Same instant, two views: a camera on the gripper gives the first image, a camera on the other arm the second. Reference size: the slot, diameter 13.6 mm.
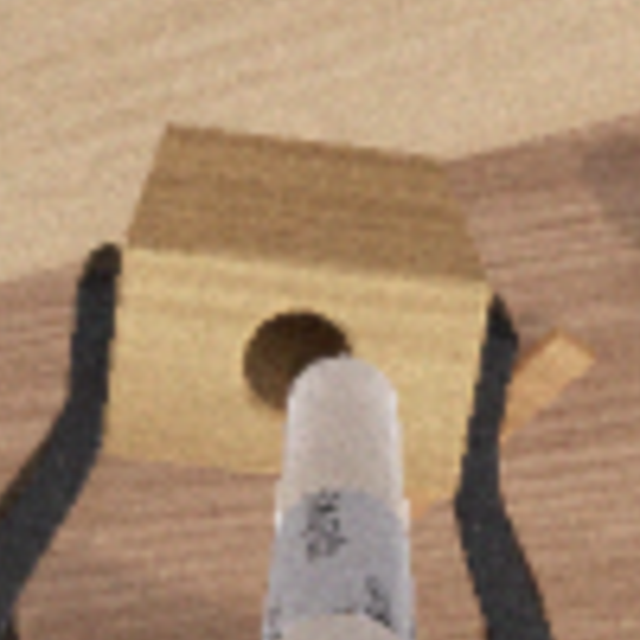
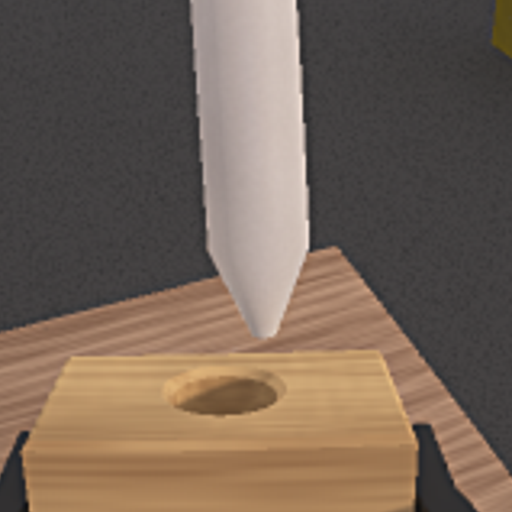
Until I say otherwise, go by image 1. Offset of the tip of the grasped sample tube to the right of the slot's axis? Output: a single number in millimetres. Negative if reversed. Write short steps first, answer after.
Leading end at [343, 378], slot at [297, 365]
Gap along the axis ≈ 6.8 mm
Pushed straight in, it lands at [341, 360]
Its miss has a component of 43.7 px to the right
Scale that way ≈ 8.13 px/mm
Offset = 43.7 / 8.13 = 5.4 mm
Answer: 5.4

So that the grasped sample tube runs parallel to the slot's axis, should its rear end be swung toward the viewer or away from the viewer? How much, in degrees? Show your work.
Leading end at [343, 378]
50 mm back along its center line: [340, 545]
If it were straight, that would be at [359, 552]
The difference has a component of 8.7 px toward the viewer
At about 9.87 px/mm, that's 8.7 / 9.87 = 0.9 mm
Its rear end leans asin(0.9 / 50) = 1° that way, so its leading end points away from the viewer
Answer: away, 1°

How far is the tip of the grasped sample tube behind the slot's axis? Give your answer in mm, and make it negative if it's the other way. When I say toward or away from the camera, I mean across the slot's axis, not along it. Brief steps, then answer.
Image 1: leading end at [343, 378], slot at [297, 365]
Image 2: leading end at [263, 333], slot at [224, 389]
Let g be the gap along the axis, d the offset away from image 1's camera, and s the offset to the right in image 1
s ≈ 5.4 mm
In image 1 it looks 1.6 mm out along the axis: 0.31 g + 0.95 d - 0.04 s = 1.6
In image 2 it looks 6.7 mm out along the axis: 0.92 g - 0.39 d + 0.06 s = 6.7
Solving: g = 6.8 mm, d = -0.3 mm
Answer: -0.3

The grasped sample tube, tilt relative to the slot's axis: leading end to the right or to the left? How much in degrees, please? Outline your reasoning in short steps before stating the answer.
Leading end at [343, 378]
50 mm back along its center line: [340, 545]
If it were straight, that would be at [359, 552]
The difference has a component of 18.5 px to the left
At about 10.86 px/mm, that's 18.5 / 10.86 = 1.7 mm
Its rear end leans asin(1.7 / 50) = 2° that way, so its leading end points to the right
Answer: right, 2°
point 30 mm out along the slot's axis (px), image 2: [216, 151]
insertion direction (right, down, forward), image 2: [0.03, 0.96, 0.26]
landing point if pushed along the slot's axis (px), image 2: [264, 384]

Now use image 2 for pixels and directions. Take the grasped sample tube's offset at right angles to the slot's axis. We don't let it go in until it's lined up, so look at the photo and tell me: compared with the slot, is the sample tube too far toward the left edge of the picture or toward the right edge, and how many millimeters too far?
Toward the right edge, 5.2 mm

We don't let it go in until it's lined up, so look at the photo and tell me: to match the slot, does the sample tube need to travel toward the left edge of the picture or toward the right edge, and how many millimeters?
Toward the left edge, 5.2 mm
